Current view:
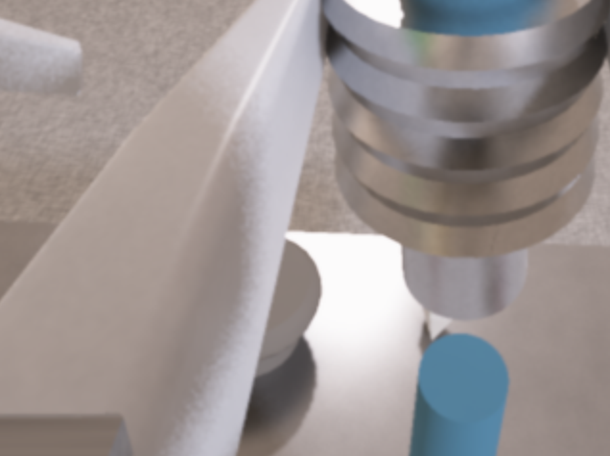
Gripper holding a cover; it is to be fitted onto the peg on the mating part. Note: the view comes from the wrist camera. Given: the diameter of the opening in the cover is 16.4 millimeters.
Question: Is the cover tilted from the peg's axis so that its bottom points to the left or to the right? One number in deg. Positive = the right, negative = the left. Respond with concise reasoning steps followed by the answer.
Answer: Bottom at (463, 264)
30 mm back along its center line: (465, 116)
If it were straight, that would be at (483, 116)
The difference has a component of 18.7 px to the left
At about 6.85 px/mm, that's 18.7 / 6.85 = 2.7 mm
Its rear end leans asin(2.7 / 30) = 5° that way, so its bottom points to the right
So: 5
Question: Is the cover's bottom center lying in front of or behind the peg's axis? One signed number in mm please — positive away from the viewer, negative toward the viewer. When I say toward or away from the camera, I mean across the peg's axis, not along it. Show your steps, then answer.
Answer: Bottom at (463, 264), peg at (463, 375)
Gap along the axis ≈ 19.5 mm
Pushed straight on, it lands at (452, 346)
Its miss has a component of 26.3 px away from the viewer
Scale that way ≈ 5.61 px/mm
Offset = 26.3 / 5.61 = 4.7 mm
So: 4.7
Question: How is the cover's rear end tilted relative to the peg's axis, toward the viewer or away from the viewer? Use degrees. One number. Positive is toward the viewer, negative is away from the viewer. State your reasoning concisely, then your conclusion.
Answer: Bottom at (463, 264)
30 mm back along its center line: (465, 116)
If it were straight, that would be at (483, 116)
The difference has a component of 1.9 px toward the viewer
At about 4.44 px/mm, that's 1.9 / 4.44 = 0.4 mm
Its rear end leans asin(0.4 / 30) = 1° that way, so its bottom points away from the viewer
So: 1
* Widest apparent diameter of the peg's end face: 94 px
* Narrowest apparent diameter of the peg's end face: 86 px
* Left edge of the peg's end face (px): (418, 366)
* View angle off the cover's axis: 41 degrees
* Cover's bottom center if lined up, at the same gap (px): (475, 292)
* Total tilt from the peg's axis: 5 degrees
